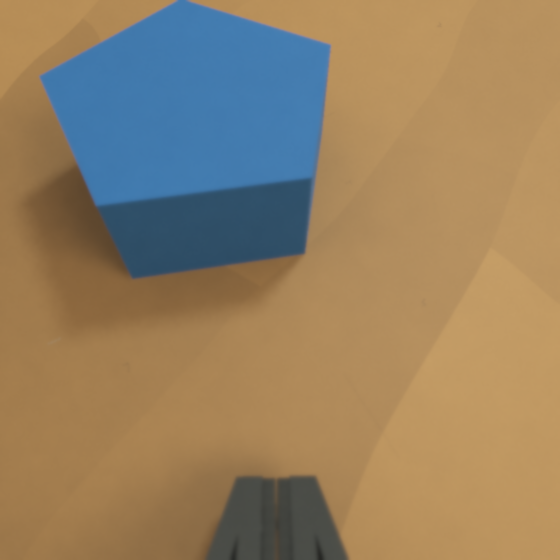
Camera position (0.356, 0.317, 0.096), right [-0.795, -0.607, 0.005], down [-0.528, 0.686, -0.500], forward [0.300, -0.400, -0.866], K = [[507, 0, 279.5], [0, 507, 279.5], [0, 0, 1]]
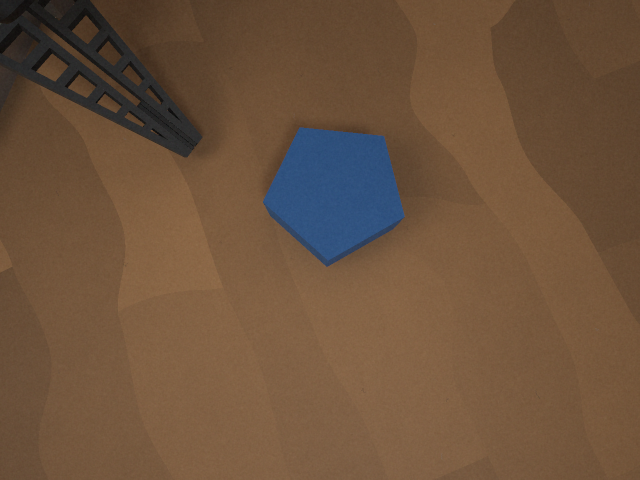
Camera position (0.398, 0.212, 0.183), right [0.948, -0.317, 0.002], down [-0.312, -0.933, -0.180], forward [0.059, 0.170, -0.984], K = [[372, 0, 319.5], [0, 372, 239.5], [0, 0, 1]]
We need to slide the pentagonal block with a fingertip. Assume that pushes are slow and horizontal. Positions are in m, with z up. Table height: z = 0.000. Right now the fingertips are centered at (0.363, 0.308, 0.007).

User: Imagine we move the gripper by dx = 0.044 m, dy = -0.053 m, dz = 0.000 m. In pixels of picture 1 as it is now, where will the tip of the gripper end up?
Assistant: (265, 172)

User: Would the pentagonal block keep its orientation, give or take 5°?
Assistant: No
